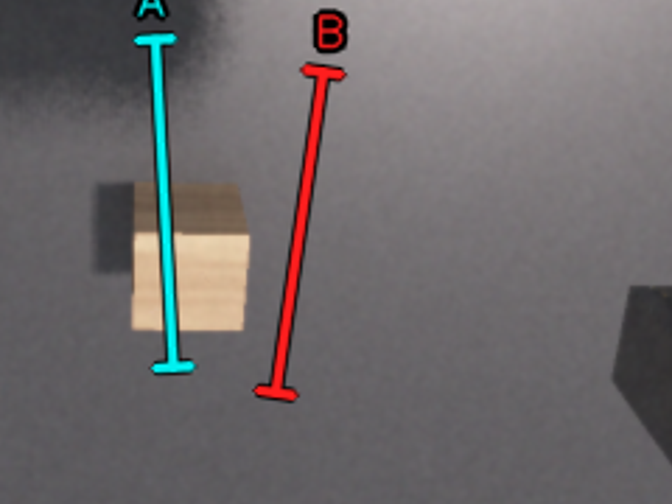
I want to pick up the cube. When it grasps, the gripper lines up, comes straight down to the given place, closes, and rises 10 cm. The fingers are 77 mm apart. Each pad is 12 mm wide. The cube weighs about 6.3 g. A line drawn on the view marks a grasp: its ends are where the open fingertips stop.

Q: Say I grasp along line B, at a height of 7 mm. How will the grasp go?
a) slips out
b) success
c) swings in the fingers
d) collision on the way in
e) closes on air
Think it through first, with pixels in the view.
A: Open fingertips: [275, 392] and [323, 72]
Way in: clear.
Between the pads: nothing. They close 6 mm to the side of it.
Answer: e
